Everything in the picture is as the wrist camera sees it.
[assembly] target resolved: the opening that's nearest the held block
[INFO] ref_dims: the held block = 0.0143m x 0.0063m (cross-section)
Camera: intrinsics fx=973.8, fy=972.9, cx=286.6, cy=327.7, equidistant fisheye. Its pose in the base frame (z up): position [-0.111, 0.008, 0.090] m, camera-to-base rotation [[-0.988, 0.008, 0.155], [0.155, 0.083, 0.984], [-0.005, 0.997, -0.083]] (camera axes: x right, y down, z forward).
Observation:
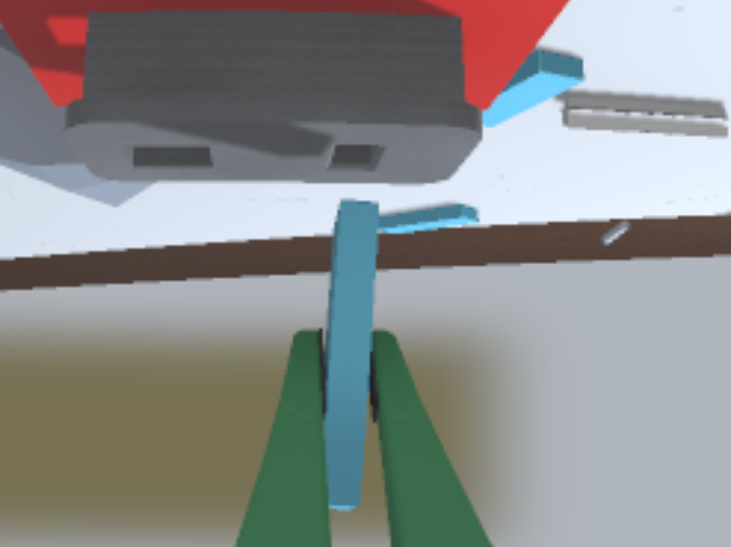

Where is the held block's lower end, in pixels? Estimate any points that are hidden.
(355, 214)
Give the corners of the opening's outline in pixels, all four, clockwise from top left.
(336, 146), (380, 147), (370, 169), (330, 168)
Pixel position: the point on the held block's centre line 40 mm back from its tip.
(339, 453)
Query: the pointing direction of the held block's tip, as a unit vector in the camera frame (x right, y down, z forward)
[0.08, -0.97, 0.22]
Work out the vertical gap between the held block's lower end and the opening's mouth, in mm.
9.8 mm
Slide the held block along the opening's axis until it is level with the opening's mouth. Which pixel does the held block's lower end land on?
(355, 158)
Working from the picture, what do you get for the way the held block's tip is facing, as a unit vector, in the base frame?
[-0.05, 0.15, -0.99]
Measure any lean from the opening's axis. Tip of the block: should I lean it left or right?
Left.
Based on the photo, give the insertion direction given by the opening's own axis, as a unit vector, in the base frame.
[0.00, 0.00, -1.00]
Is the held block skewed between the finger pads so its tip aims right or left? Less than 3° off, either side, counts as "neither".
right
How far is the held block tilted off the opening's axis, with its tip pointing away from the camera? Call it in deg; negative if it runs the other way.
8
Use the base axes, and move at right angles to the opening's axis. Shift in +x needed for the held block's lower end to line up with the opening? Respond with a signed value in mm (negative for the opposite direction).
0.2
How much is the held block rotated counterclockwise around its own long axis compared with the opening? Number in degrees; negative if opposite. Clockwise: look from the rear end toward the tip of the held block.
0
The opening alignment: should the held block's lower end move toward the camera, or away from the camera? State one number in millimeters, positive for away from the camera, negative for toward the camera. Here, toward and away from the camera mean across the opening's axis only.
0.1
